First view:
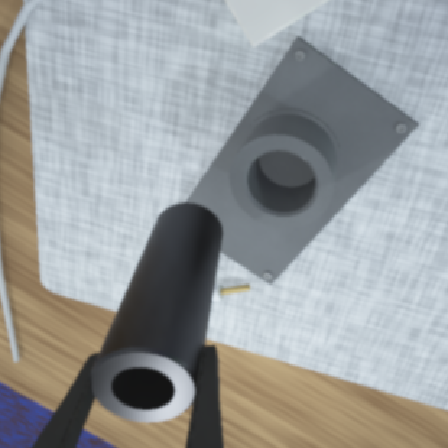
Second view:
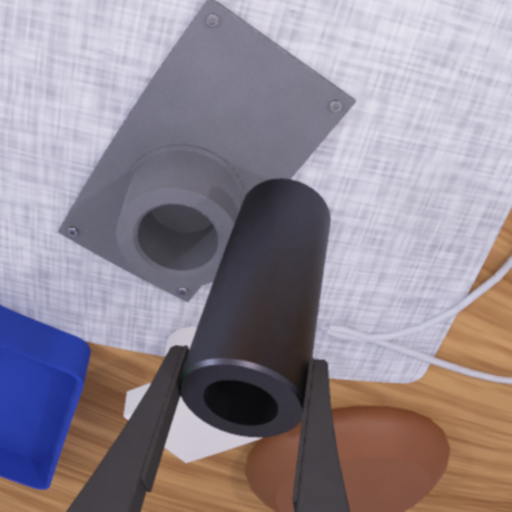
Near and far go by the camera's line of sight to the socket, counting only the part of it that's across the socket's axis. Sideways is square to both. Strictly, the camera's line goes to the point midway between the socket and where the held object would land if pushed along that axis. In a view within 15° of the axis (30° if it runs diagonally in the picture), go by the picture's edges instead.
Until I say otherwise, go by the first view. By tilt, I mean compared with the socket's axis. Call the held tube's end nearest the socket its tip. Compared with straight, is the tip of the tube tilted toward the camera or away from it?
The tip is tilted 5.0° away from the camera.
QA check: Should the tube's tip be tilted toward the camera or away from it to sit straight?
The tip should be tilted 5.0° toward the camera.
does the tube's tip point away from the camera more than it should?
yes
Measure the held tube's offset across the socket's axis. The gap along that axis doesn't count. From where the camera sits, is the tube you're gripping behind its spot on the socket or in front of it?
Behind
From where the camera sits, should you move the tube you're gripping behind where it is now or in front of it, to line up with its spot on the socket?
In front
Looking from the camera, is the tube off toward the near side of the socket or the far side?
Far side
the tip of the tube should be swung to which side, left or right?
right
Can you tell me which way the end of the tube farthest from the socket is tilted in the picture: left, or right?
Right
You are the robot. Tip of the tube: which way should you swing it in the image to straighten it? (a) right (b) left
a
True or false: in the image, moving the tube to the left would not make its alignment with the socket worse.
False
